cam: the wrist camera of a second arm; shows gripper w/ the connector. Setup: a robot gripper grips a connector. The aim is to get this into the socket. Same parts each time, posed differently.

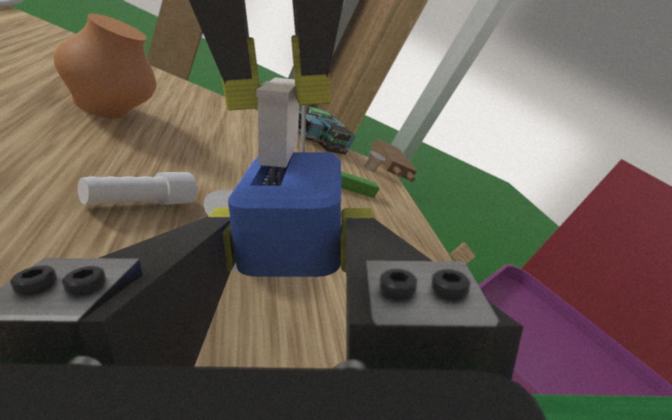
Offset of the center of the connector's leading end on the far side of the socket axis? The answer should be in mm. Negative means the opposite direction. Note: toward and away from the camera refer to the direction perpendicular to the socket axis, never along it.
+12.3

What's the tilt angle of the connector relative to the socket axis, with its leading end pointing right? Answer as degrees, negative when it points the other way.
-5

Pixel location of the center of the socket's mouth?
(272, 169)

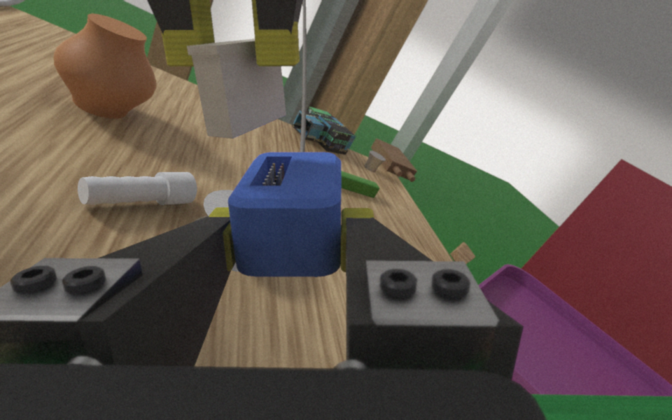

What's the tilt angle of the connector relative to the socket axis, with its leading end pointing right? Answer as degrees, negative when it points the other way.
+3

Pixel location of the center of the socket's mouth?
(272, 169)

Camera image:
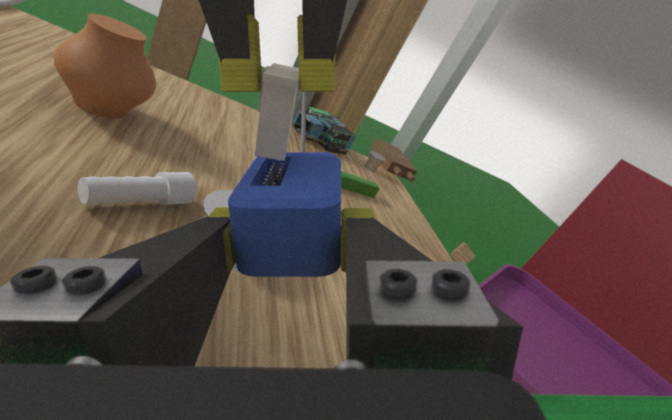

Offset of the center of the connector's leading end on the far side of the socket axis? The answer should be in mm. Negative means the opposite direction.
+4.9

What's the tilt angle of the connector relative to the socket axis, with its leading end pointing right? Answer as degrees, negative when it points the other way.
-12

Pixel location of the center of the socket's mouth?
(272, 169)
